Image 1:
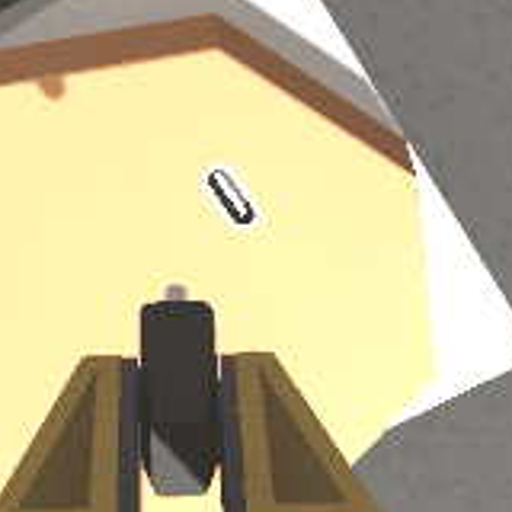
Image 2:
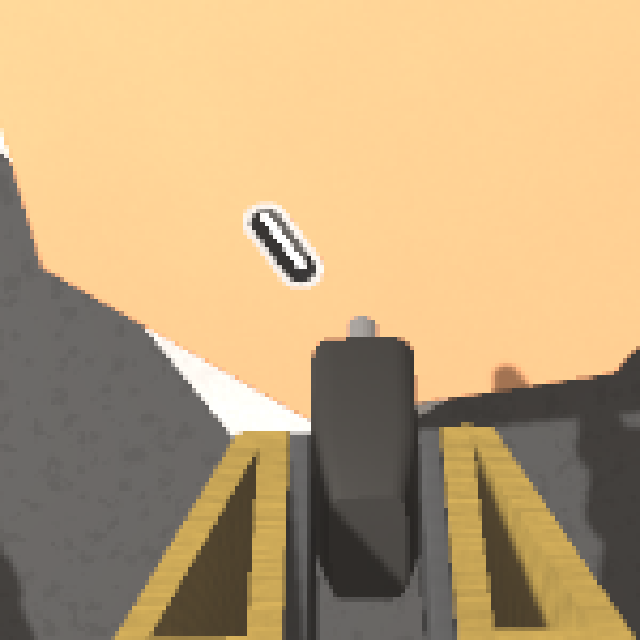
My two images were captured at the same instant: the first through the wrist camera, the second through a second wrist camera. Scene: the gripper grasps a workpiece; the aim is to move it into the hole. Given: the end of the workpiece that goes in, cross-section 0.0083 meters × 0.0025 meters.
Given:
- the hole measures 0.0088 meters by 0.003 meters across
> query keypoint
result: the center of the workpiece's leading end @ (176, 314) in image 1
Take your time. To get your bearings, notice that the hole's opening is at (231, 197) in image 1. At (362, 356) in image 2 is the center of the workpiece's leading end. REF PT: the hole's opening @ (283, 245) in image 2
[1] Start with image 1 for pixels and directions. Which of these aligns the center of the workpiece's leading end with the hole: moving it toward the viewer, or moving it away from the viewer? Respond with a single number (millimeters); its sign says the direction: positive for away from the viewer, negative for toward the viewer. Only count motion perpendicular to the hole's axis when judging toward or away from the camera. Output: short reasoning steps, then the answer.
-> Image 1: tip at (176, 314), hole at (231, 197)
Image 2: tip at (362, 356), hole at (283, 245)
Let g be the gap along the axis, d the offset away from image 1's camera, and s the offset to the right in image 1
s ≈ -7.2 mm
In image 1 it looks 12.4 mm out along the axis: 0.48 g + 0.87 d + 0.03 s = 12.4
In image 2 it looks 9.0 mm out along the axis: 0.49 g - 0.87 d + 0.09 s = 9.0
Solving: g = 23.0 mm, d = 1.8 mm
Answer: -1.8

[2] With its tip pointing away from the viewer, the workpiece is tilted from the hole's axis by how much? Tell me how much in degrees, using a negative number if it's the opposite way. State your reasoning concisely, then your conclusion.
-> Tip at (176, 314)
20 mm back along its center line: (179, 421)
If it were straight, that would be at (179, 421)
The difference has a component of 0.0 px toward the viewer
At about 7.87 px/mm, that's 0.0 / 7.87 = 0.0 mm
Its back end leans asin(0.0 / 20) = 0° that way
Answer: 0

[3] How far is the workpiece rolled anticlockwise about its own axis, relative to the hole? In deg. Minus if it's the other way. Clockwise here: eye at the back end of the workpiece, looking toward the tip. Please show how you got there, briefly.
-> Across its tip, its midline runs from (165, 314) to (187, 314)
Matched to the hole, that would run from (167, 319) to (186, 309)
So it's rolled about 31° clockwise
Answer: -31
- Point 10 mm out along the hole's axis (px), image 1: (234, 238)
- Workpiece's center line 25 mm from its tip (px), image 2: (367, 537)
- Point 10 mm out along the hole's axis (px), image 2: (281, 301)
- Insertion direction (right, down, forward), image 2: [0.00, -0.55, 0.83]
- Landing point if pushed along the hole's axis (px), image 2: (359, 224)
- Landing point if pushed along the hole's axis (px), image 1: (174, 214)

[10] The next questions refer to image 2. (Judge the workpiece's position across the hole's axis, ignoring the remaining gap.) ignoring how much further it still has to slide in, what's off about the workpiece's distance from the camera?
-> it's too close

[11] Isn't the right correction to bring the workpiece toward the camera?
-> No
